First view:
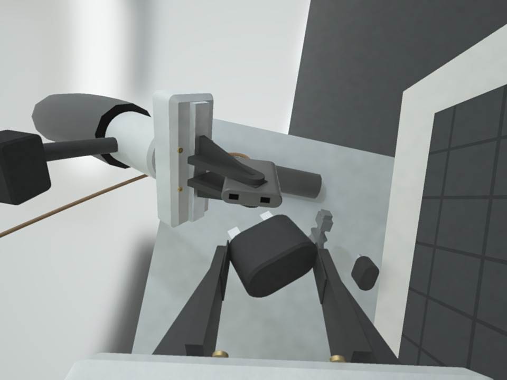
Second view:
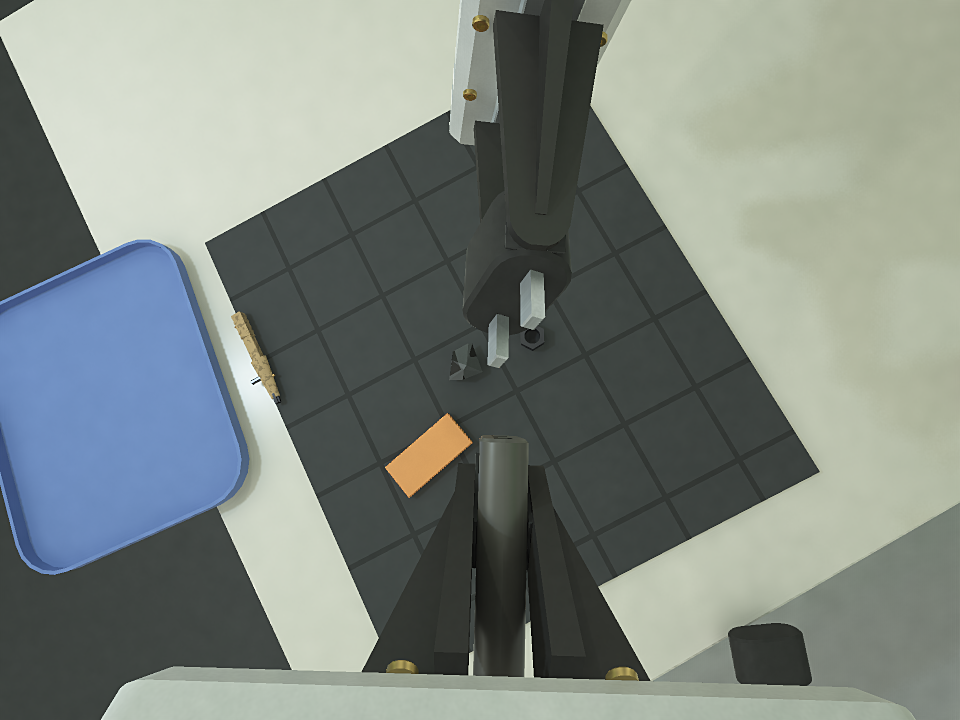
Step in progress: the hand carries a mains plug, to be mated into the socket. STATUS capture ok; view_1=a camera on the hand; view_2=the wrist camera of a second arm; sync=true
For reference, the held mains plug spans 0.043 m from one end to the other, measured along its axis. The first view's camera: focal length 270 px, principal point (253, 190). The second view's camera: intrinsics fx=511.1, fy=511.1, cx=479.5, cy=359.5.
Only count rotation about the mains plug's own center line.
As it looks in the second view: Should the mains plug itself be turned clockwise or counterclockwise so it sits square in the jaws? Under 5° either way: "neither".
Counterclockwise

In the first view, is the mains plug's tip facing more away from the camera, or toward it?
Away

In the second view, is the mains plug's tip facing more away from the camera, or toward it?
Toward

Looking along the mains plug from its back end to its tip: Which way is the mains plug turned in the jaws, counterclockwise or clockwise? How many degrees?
14.6° counterclockwise
